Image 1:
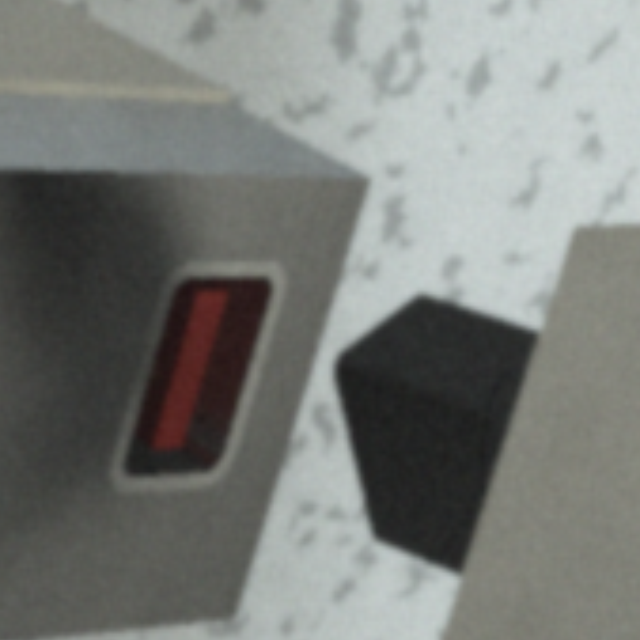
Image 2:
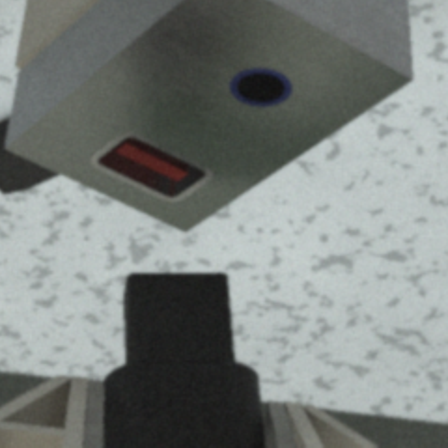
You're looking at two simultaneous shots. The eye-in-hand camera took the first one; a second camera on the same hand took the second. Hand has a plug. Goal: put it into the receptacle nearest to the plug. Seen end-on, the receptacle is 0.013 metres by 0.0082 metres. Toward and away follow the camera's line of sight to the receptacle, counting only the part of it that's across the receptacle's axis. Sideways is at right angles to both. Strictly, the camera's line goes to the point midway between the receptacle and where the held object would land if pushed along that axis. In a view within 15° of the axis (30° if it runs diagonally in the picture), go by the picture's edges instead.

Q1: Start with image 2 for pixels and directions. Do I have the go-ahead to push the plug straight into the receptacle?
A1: No. Swing the plug's rear end 7° left and 5° closer to the camera, pivoting on its leading end. Twist it 30° clockwise, as seen from its rear end. Shift the plug 4.2 mm left and 2.1 mm closer to the camera. Then push it straight in.
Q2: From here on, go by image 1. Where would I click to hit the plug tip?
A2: (398, 417)
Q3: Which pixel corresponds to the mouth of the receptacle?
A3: (198, 376)
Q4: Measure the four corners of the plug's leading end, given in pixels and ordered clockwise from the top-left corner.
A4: (325, 358), (424, 284), (466, 471), (371, 547)
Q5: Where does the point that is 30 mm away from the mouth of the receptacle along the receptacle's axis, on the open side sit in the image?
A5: (569, 615)
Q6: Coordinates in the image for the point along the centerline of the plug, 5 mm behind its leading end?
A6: (466, 442)
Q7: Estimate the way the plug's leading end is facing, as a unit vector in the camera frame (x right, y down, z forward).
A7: [-0.62, -0.23, 0.75]
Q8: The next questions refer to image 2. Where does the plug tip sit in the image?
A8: (175, 285)
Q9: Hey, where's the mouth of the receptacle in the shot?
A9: (151, 167)
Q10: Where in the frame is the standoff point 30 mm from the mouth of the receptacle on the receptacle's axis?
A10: (131, 381)
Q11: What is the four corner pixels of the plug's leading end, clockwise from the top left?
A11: (127, 271), (229, 271), (221, 298), (122, 298)
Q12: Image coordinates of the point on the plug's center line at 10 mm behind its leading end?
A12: (179, 362)
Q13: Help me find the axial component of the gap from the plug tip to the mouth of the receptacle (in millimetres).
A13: 15.7
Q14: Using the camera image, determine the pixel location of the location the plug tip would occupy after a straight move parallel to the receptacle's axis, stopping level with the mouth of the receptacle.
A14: (182, 179)
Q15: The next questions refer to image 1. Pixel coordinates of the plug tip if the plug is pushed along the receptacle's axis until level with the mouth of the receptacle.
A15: (212, 303)
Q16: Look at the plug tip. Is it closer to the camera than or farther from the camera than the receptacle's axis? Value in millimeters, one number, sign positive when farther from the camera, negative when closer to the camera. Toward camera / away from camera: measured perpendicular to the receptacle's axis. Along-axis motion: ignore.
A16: -2.4
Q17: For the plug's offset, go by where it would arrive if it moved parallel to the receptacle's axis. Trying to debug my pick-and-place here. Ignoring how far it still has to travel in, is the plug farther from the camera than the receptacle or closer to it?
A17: Closer
